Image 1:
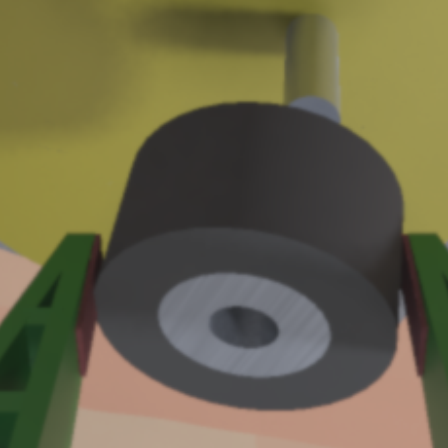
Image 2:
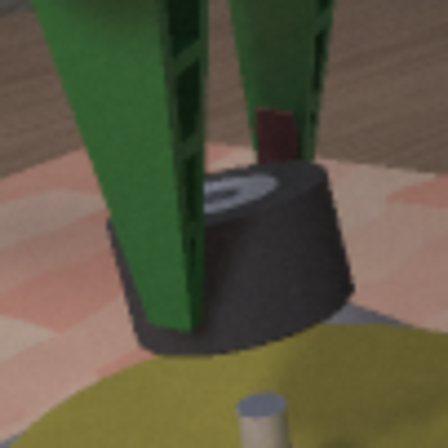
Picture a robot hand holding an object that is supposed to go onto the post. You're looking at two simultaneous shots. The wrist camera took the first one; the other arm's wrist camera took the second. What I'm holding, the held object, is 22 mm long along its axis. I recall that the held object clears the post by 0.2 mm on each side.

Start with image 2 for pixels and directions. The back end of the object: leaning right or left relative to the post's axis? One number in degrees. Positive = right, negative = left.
-6
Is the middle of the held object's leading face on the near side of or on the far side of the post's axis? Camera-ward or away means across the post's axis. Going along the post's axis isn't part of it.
far side
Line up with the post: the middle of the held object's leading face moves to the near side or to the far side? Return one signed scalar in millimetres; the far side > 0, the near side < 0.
-7.2
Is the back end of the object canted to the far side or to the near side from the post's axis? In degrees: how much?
far side, 9°
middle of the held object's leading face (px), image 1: (265, 197)
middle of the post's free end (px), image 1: (311, 120)
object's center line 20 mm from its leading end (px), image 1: (245, 317)
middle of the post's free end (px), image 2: (260, 405)
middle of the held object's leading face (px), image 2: (246, 315)
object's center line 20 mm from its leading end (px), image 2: (218, 205)
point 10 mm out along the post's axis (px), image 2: (253, 352)
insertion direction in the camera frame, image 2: [0.13, 0.93, 0.35]
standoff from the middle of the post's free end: 13.5 mm
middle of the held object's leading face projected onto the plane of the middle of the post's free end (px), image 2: (256, 385)
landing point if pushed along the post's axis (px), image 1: (269, 139)
